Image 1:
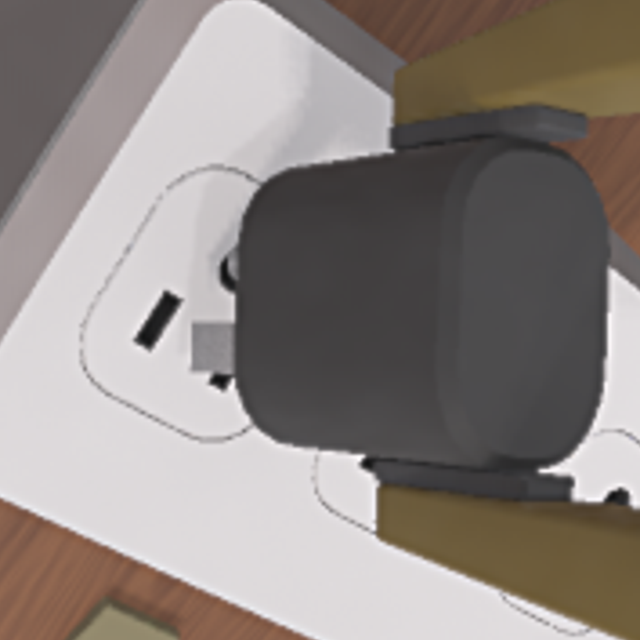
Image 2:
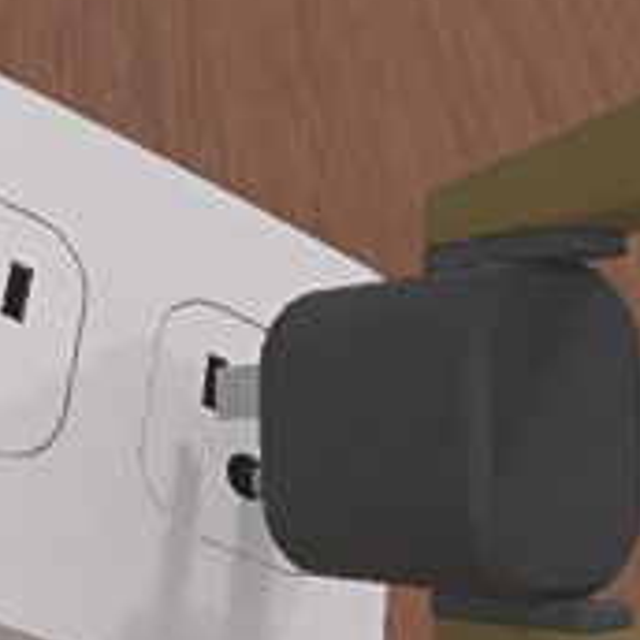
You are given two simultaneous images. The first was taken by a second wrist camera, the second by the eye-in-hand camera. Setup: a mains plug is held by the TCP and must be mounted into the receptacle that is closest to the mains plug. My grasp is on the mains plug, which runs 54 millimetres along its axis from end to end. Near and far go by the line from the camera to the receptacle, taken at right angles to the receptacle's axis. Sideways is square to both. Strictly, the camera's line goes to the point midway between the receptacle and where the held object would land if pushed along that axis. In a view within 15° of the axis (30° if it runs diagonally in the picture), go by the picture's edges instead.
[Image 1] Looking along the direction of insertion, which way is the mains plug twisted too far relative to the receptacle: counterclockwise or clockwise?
counterclockwise

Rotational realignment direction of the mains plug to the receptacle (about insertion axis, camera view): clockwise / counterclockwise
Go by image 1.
clockwise

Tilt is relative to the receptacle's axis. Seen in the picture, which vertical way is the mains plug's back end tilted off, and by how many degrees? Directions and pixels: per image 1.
Up, 21°
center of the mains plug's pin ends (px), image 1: (238, 309)
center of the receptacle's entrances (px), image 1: (216, 308)
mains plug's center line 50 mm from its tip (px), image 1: (512, 304)
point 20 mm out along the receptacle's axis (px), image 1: (282, 363)
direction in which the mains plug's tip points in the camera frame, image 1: [-0.51, -0.06, 0.86]
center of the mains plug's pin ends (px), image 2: (265, 435)
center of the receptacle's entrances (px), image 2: (251, 435)
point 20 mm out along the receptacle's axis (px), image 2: (353, 375)
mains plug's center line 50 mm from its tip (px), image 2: (545, 430)
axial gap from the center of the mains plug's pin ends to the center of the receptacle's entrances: 3.8 mm
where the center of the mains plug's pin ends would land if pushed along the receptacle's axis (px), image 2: (246, 445)
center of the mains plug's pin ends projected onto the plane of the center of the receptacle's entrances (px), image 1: (227, 299)
